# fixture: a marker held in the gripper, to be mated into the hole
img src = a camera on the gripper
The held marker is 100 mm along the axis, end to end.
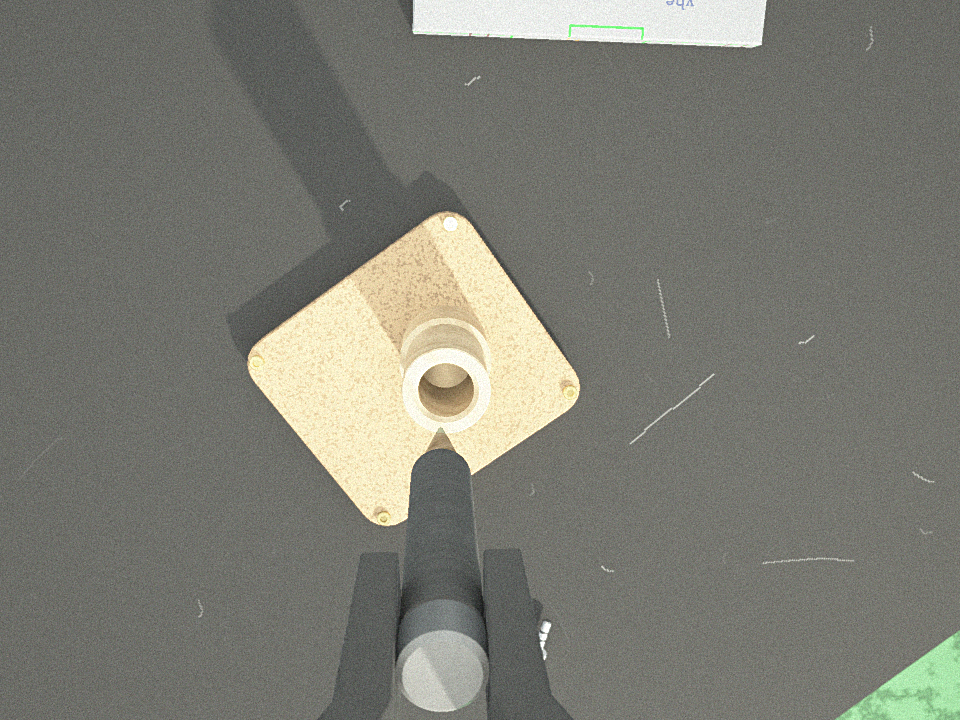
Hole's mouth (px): [446, 391]
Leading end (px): [440, 429]
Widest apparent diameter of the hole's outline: 57 px
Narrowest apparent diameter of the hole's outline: 54 px
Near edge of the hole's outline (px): [445, 364]
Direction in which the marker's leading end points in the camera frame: [-0.05, -0.27, 0.96]
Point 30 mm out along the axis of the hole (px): [446, 426]
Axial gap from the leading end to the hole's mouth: 27.3 mm
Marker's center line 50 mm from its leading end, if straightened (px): [440, 515]
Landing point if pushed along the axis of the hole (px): [440, 397]
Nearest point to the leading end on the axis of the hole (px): [446, 423]

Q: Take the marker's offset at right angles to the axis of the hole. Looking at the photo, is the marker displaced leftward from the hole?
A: Yes

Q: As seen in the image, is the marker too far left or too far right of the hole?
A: Too far left

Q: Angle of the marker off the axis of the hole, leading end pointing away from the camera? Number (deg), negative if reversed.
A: 0

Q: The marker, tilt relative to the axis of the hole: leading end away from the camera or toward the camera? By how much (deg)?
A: 0°

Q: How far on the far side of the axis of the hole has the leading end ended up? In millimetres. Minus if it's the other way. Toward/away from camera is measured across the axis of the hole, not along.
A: 1.7

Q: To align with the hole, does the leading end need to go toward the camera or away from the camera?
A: Toward
